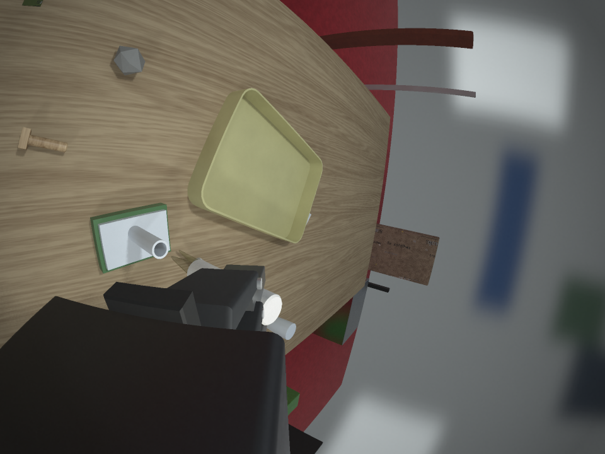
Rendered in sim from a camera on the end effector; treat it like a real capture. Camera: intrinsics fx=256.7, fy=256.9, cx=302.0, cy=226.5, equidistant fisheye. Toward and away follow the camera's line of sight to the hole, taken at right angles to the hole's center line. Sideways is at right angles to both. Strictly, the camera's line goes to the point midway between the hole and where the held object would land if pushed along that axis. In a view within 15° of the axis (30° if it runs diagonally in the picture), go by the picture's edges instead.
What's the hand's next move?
It's lined up and straight, so guide it straight in.
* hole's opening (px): (160, 249)
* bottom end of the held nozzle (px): (172, 257)
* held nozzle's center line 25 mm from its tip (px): (190, 267)
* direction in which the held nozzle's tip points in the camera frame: [-0.84, -0.20, 0.50]
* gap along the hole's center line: 19.5 mm
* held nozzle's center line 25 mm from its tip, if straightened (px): (190, 267)
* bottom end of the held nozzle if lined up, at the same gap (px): (172, 256)
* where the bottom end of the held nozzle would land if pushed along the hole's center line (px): (160, 250)
